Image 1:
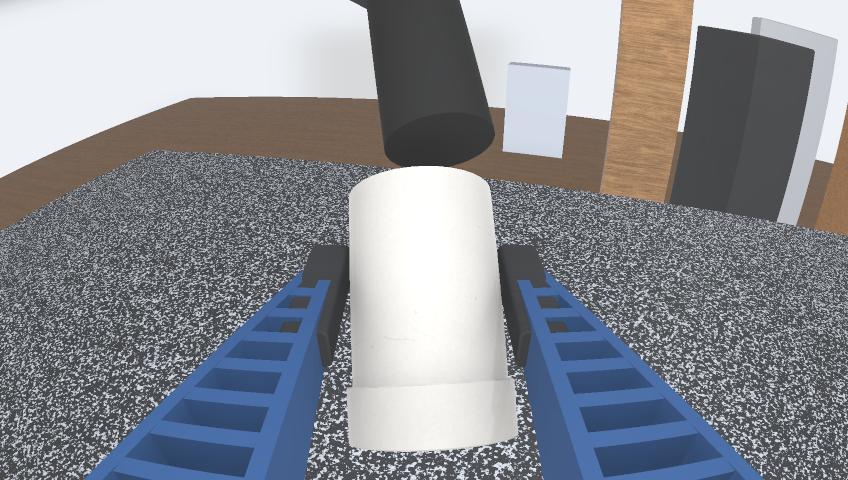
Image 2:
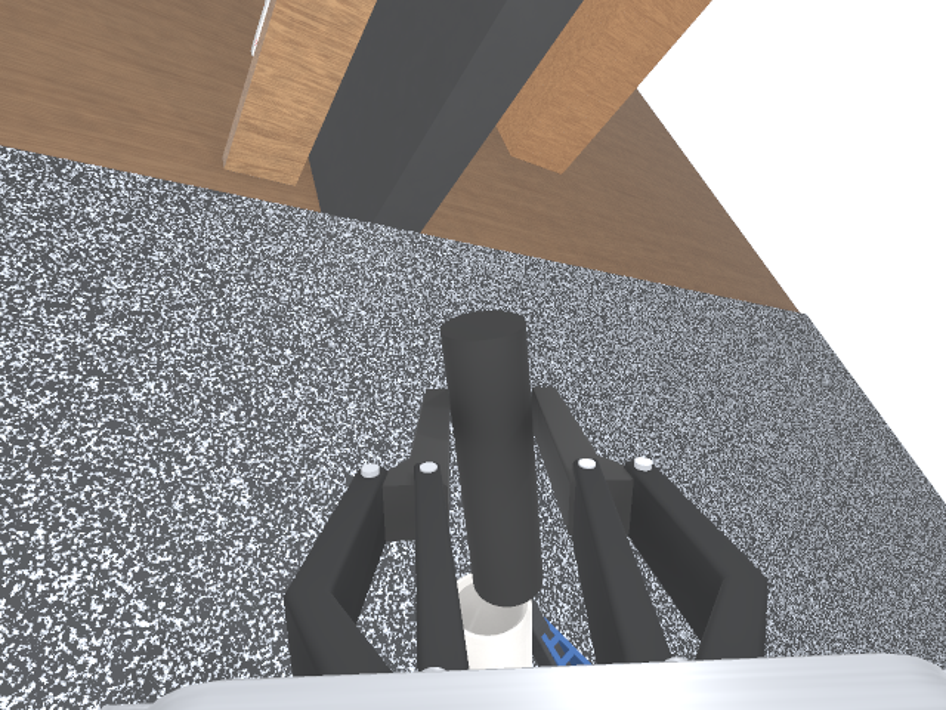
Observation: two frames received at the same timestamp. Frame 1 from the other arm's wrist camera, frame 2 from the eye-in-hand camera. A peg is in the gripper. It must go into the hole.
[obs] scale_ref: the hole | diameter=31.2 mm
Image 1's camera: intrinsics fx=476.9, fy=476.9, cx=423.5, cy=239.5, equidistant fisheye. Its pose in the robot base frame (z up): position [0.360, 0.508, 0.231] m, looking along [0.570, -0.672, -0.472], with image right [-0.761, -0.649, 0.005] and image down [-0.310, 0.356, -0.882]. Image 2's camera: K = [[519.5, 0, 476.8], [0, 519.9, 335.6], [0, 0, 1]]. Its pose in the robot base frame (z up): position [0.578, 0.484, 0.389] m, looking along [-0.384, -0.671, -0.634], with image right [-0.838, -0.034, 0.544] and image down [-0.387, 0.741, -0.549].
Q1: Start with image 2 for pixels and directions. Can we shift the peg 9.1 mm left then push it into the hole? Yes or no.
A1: No. Tilt the peg's rear end 4° right and 4° to the far side, pivoting on its tip. Then make that move, and slide it straight in.
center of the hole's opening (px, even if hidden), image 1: [419, 197]
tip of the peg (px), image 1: [440, 143]
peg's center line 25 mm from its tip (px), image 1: [426, 72]
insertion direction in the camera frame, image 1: [0.05, 0.95, -0.30]
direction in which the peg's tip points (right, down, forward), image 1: [0.15, 0.94, -0.31]
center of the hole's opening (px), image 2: [487, 602]
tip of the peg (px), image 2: [507, 577]
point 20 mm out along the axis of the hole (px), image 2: [486, 565]
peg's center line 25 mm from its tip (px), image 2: [503, 531]
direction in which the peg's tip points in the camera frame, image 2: [0.10, 0.93, 0.36]
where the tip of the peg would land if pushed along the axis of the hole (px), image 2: [508, 601]
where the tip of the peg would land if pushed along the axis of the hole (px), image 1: [443, 186]
